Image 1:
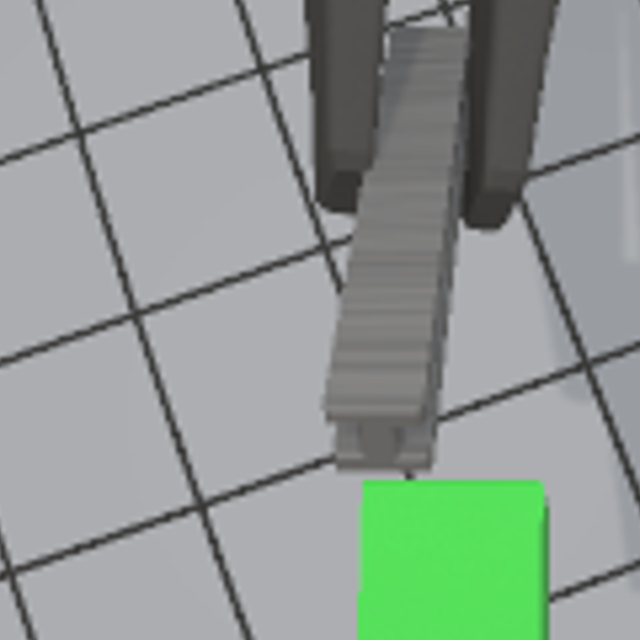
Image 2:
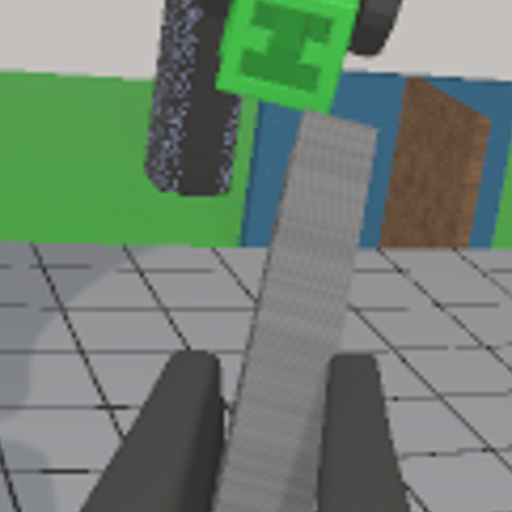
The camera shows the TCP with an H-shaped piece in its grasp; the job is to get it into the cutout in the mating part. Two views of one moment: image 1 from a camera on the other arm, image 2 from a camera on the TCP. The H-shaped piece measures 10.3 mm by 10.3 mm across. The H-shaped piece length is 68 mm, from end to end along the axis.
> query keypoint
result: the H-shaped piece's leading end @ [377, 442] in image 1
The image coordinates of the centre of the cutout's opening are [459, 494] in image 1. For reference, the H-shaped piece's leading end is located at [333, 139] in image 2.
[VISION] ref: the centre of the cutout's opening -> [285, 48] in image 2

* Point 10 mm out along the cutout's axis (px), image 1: [462, 393]
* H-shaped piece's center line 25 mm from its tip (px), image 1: [400, 278]
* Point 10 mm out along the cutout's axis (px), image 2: [282, 66]
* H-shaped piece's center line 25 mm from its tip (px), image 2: [304, 285]
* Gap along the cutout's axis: 6.8 mm
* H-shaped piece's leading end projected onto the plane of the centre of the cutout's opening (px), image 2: [333, 125]
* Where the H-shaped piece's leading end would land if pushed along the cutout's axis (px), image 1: [375, 508]
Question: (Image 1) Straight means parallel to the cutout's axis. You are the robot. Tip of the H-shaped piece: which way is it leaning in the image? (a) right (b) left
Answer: b
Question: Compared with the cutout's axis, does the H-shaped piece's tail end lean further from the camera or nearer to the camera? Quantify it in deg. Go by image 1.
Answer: 30 degrees further
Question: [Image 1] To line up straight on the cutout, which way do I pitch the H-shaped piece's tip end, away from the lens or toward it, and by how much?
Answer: Away from the lens, 30°
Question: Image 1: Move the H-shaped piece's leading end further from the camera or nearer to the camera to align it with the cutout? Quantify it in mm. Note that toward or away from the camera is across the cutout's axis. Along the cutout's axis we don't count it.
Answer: 10.0 mm nearer
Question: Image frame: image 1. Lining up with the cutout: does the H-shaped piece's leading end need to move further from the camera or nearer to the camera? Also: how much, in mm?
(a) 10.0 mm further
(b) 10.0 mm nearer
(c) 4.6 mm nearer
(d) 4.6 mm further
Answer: b
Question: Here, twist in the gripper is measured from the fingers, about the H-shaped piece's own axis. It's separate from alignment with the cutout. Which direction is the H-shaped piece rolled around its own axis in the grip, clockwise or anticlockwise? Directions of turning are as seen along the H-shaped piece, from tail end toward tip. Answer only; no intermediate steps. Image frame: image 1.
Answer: Clockwise
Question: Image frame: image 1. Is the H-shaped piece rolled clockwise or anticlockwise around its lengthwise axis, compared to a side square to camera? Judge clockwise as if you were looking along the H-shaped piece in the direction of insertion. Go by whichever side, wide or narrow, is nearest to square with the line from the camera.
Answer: Clockwise
